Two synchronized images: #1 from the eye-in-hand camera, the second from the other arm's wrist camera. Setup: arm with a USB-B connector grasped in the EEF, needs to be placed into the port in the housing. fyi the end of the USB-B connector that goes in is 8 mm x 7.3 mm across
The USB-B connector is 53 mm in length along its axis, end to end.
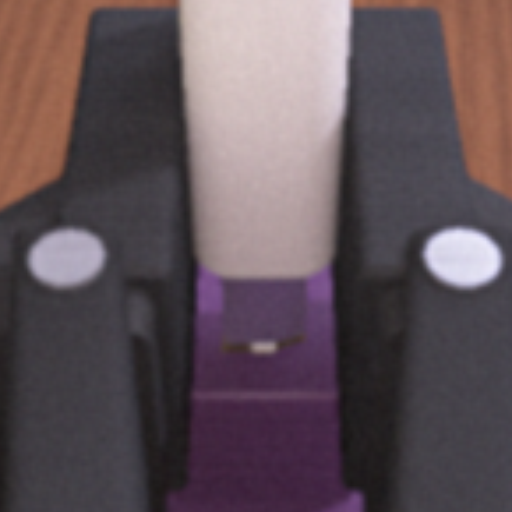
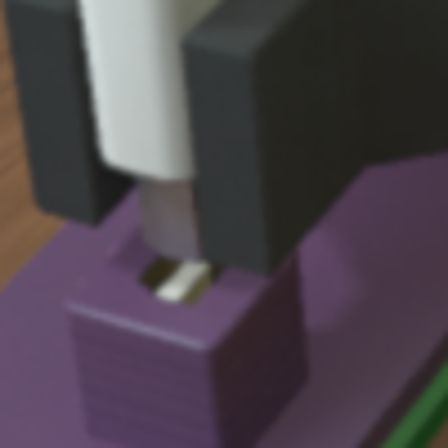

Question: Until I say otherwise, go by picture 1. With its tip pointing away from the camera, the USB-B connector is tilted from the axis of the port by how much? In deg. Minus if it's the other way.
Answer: 0
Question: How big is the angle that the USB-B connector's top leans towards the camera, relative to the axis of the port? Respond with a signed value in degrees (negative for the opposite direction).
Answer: 0
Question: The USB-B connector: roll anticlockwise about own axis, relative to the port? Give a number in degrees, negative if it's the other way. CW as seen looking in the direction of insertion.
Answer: 0
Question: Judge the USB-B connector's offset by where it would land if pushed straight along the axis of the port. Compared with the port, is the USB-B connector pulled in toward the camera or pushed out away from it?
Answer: Pulled in
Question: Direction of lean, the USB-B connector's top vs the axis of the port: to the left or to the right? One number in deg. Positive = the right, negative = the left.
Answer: 0
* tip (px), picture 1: (264,311)
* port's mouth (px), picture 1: (263,315)
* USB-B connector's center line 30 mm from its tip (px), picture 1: (264,50)
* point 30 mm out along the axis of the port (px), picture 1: (263,65)
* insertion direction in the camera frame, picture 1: [0.00, 0.72, 0.69]
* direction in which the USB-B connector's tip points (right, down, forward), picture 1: [0.00, 0.72, 0.69]
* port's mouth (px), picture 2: (182,273)
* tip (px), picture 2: (189,236)
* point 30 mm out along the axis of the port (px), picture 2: (152,19)
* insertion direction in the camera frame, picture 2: [0.08, 0.71, 0.70]
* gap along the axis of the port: 3.1 mm
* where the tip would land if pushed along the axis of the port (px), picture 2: (192,261)
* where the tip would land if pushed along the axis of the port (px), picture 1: (264,333)
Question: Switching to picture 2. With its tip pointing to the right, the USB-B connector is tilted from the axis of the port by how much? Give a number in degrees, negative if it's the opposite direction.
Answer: 0
